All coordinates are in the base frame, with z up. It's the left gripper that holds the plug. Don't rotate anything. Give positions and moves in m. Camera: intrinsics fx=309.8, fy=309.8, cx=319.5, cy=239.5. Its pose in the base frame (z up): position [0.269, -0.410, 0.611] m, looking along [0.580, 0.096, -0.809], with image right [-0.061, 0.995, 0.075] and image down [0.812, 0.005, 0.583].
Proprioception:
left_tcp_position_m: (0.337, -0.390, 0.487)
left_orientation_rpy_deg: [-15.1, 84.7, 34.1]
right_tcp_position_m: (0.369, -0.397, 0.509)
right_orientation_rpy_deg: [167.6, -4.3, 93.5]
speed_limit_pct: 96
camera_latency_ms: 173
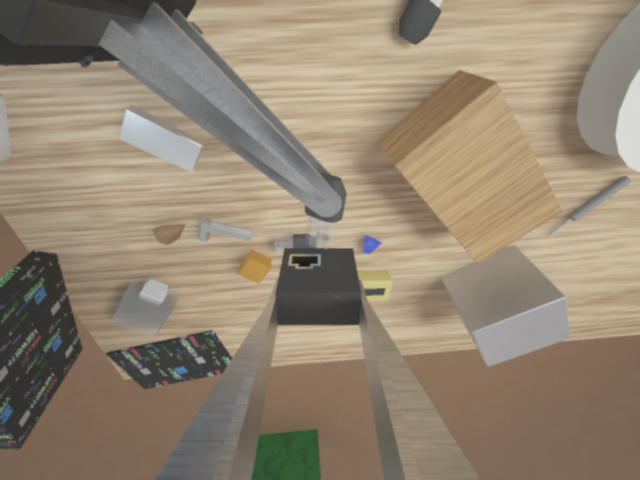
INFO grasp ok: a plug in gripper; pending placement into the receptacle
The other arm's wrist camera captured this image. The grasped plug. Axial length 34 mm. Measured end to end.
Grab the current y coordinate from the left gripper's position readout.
-0.390 m
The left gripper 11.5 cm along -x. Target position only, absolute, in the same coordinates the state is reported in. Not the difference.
(0.222, -0.390, 0.487)
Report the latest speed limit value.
96%
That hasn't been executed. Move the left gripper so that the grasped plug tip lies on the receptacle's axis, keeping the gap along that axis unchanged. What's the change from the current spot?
(-0.001, -0.008, 0.013)
